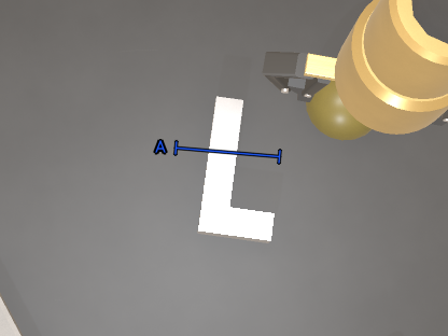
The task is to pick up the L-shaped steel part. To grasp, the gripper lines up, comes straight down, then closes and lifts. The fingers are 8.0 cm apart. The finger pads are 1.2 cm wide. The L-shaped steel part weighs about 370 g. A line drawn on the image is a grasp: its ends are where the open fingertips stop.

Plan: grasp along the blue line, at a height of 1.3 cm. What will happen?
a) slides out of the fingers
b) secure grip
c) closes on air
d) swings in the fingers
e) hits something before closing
b
